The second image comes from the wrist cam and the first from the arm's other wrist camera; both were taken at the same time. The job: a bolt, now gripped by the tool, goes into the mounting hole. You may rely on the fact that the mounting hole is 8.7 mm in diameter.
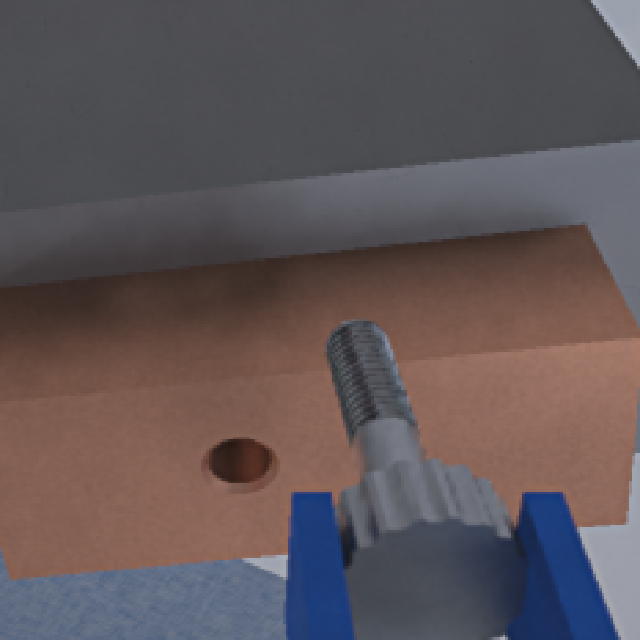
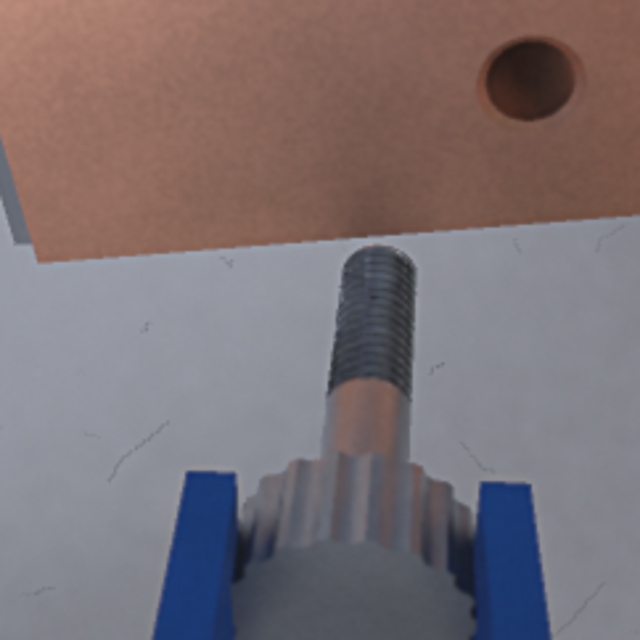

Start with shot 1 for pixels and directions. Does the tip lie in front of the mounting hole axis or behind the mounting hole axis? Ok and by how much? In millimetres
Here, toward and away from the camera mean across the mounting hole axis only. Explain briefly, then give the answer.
Shot 1: tip at [355, 343], mounting hole at [239, 466]
Shot 2: tip at [379, 272], mounting hole at [531, 86]
Let g be the gap along the axis, d the offset away from shot 1's camera, and s the offset to the right in shot 1
s ≈ 16.8 mm
In shot 1 it looks -14.1 mm out along the axis: 0.72 g + 0.69 d - 0.05 s = -14.1
In shot 2 it looks 15.1 mm out along the axis: 0.45 g - 0.88 d - 0.15 s = 15.1
Solving: g = 0.5 mm, d = -19.8 mm
Answer: In front, 19.8 mm
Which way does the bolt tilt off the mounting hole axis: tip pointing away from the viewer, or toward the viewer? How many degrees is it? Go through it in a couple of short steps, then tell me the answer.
If it were straight, the bolt would be seen about 41° from end-on
It's seen about 37° from end-on
Its back end leans 41 - 37 = 4° toward the viewer, so its tip points away from the viewer
Answer: Away, 4°
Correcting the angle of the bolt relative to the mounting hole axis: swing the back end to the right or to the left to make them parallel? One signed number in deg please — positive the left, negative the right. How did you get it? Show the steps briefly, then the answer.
Tip at [355, 343]
30 mm back along its center line: [408, 516]
If it were straight, that would be at [393, 534]
The difference has a component of 16.2 px to the right
At about 9.8 px/mm, that's 16.2 / 9.8 = 1.7 mm
Its back end leans asin(1.7 / 30) = 3° that way, so its tip points to the left
Answer: 3
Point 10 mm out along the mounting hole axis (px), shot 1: [243, 525]
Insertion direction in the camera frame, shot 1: [0.00, -0.52, 0.85]
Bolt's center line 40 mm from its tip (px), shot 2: [351, 618]
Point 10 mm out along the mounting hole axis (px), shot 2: [544, 135]
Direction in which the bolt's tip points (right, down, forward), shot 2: [0.07, -0.54, 0.84]
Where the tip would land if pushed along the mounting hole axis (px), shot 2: [379, 269]
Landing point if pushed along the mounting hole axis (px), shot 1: [355, 341]
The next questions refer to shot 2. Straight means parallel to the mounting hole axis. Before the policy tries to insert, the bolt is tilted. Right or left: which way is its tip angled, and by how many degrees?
Right, 3 degrees
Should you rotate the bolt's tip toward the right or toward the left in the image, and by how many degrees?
Toward the left, 3°
